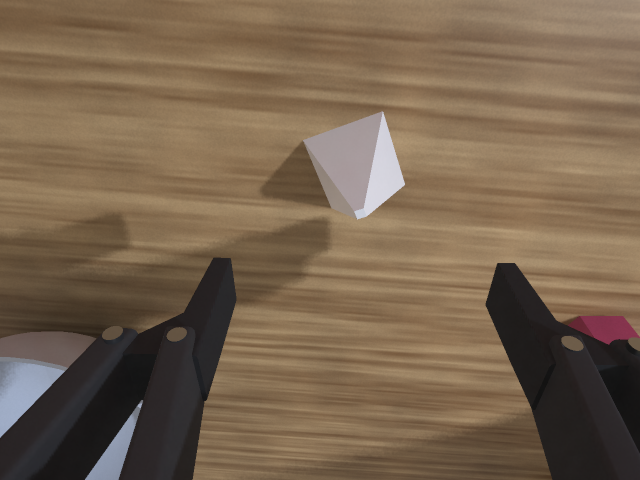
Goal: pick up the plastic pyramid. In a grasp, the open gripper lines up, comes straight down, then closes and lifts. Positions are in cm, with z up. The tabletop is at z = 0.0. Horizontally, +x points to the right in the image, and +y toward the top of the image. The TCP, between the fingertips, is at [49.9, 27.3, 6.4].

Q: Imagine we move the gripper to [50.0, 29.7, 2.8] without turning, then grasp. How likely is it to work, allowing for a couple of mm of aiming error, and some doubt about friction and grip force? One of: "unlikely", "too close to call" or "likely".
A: too close to call

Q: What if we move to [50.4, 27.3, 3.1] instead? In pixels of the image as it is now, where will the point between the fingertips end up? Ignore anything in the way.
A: [370, 227]
